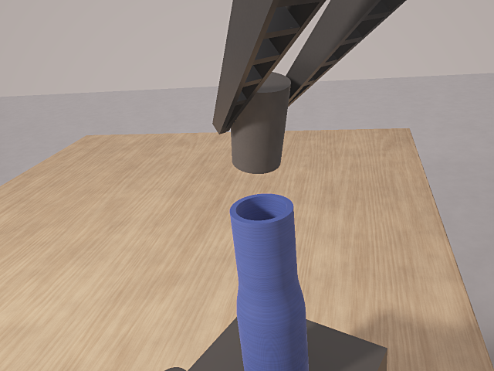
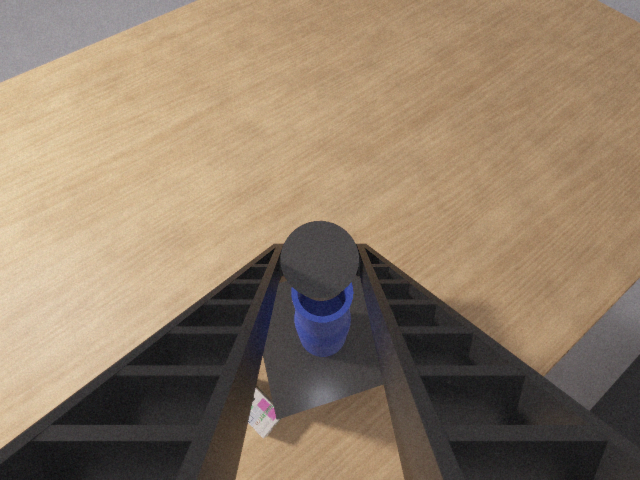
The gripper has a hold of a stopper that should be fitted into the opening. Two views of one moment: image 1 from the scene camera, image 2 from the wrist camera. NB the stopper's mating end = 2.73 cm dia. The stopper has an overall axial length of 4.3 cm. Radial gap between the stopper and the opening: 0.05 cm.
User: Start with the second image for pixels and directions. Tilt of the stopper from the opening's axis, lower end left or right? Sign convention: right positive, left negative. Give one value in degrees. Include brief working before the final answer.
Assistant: Lower end at (321, 274)
30 mm back along its center line: (320, 264)
If it were straight, that would be at (320, 250)
The difference has a component of 0.9 px left
At about 2.45 px/mm, that's 0.9 / 2.45 = 0.4 mm
Its top leans asin(0.4 / 30) = 1° that way, so its lower end points right
So: 1
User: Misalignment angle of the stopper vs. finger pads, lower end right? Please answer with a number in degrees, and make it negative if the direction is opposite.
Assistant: 1
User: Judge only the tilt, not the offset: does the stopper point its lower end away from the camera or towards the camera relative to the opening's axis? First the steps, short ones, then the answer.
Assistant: If it were straight, the stopper would be seen about 20° from end-on
It's seen about 8° from end-on
Its top leans 20 - 8 = 12° towards the camera, so its lower end points away from the camera
So: Away
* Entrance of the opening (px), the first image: (261, 207)
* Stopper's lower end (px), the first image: (256, 160)
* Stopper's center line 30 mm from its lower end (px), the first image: (258, 107)
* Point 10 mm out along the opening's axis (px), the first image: (259, 191)
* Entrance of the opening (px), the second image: (322, 291)
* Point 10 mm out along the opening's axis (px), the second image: (322, 285)
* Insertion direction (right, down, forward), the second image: [0.01, 0.43, 0.90]
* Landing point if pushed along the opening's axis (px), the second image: (321, 291)
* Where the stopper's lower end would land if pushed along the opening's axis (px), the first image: (260, 207)
